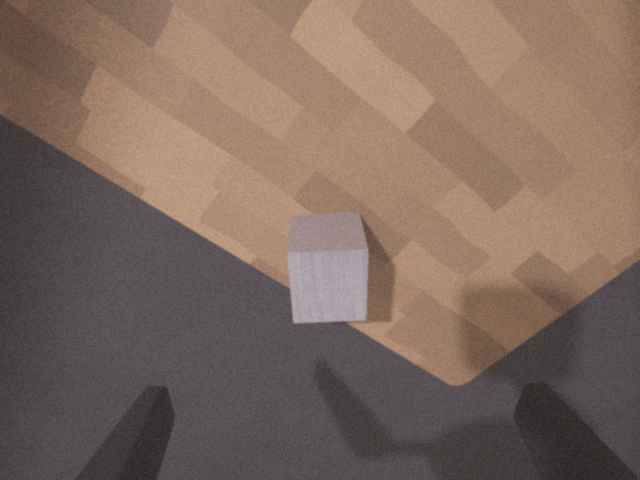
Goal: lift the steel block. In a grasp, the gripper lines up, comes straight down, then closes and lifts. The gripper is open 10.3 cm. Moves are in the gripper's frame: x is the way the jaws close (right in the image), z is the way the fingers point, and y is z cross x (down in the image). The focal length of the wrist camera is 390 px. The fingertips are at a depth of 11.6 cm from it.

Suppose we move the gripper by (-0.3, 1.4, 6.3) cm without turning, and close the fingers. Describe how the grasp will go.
It's held firmly, and lifts cleanly.

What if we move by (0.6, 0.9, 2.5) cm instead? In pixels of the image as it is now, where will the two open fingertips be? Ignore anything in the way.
(214, 360) and (497, 358)

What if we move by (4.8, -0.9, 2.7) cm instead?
(332, 316) and (628, 315)
